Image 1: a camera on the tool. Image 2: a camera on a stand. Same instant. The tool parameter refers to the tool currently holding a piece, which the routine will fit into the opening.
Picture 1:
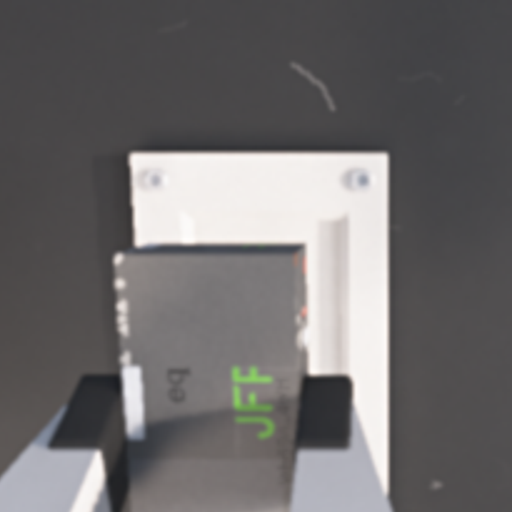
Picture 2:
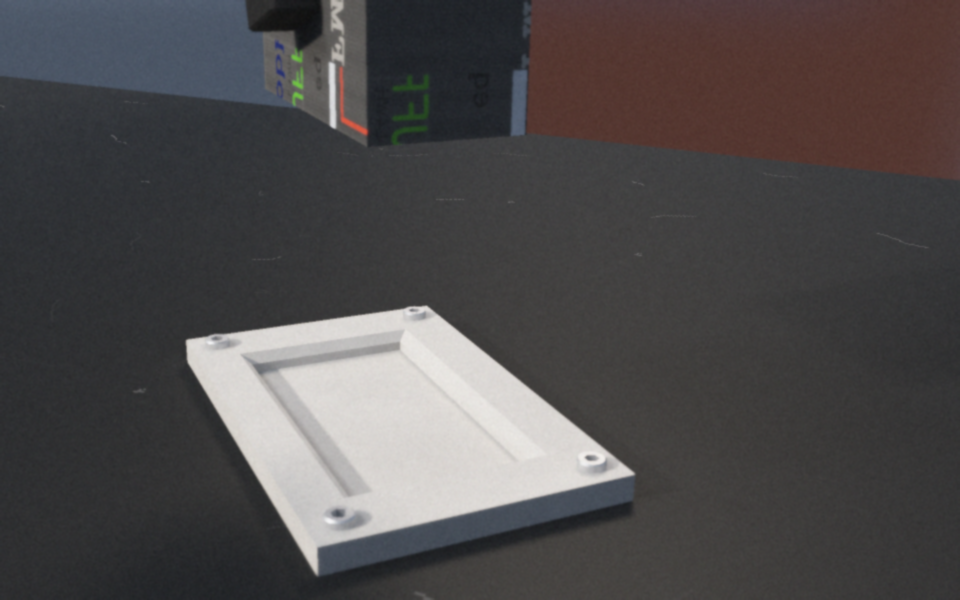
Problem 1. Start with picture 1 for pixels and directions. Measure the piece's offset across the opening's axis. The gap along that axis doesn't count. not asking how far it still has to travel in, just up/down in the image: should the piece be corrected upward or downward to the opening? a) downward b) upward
a
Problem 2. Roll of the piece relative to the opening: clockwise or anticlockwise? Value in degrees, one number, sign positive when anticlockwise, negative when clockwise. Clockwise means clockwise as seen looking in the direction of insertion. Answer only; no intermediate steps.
0
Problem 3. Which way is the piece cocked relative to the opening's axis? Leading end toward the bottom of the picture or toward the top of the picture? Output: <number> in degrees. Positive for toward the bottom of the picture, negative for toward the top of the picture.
0
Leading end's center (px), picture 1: (234, 397)
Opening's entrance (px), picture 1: (269, 354)
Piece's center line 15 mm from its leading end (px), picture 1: (221, 418)
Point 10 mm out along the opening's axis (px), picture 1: (264, 363)
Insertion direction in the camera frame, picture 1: [0.00, -0.26, 0.97]
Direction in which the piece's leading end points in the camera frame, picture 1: [0.00, -0.26, 0.97]
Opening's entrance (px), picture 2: (379, 399)
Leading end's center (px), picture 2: (384, 109)
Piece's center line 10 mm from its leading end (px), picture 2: (383, 52)
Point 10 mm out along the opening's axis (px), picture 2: (379, 352)
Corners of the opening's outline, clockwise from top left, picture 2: (251, 355), (400, 333), (532, 452), (351, 490)
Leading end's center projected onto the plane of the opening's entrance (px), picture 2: (385, 406)
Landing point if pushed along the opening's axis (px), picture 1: (268, 342)
